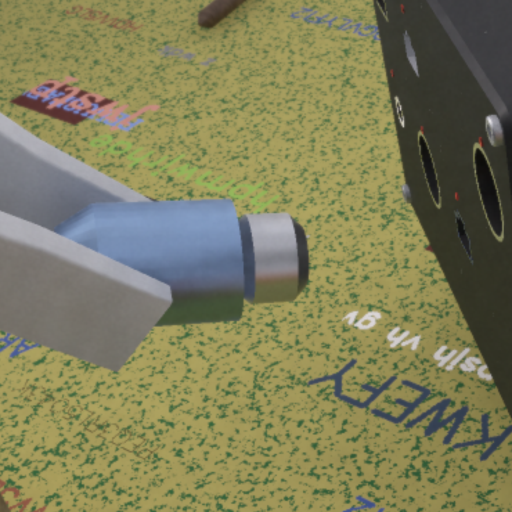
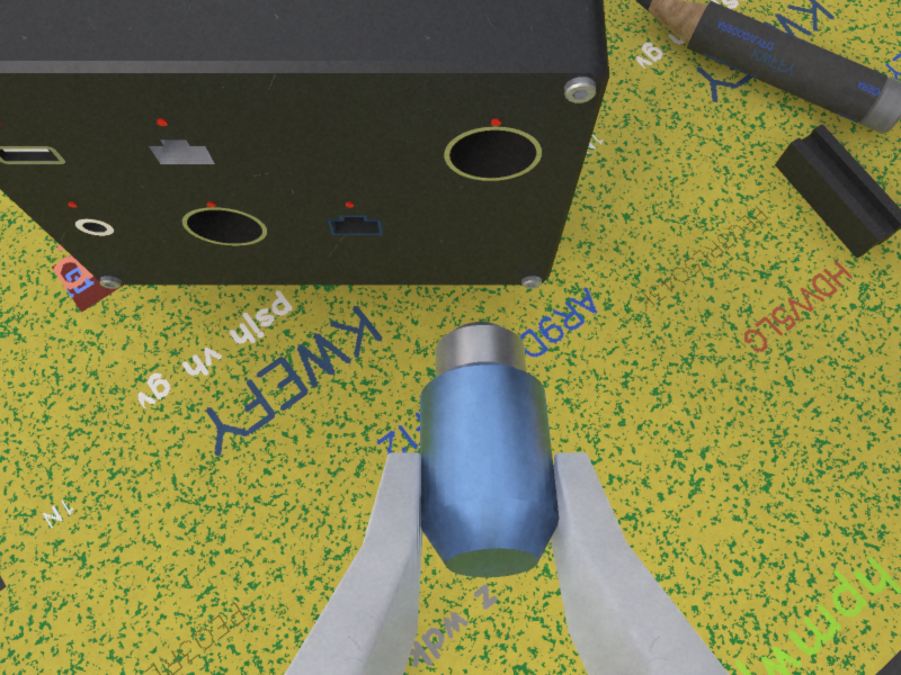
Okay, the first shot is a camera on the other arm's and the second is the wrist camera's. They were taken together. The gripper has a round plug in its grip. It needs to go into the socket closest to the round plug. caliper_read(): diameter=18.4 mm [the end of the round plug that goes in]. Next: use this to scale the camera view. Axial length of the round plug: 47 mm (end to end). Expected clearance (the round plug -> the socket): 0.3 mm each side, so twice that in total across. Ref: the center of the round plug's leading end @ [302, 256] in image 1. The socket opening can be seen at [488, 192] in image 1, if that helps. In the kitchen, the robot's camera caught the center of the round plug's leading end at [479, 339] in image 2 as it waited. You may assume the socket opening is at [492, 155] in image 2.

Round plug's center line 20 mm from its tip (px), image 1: [203, 261]
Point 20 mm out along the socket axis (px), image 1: [395, 215]
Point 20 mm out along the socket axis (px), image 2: [494, 237]
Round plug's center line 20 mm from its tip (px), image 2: [484, 424]
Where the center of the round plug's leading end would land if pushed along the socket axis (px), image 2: [476, 171]
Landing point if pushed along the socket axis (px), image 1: [487, 210]
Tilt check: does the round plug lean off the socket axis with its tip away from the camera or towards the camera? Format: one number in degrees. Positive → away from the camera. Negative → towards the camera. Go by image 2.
15
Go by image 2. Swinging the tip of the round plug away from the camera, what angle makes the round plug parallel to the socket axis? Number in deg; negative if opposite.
-15
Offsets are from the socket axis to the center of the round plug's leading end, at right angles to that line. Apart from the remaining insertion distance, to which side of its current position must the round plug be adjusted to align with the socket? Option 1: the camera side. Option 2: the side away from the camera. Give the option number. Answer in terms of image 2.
1
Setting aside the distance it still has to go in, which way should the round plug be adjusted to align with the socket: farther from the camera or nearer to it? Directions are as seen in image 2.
Nearer
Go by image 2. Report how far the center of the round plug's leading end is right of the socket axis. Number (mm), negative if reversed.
-3.6
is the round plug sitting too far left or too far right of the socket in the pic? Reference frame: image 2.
too far left
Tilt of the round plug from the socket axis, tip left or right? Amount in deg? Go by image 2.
2° left
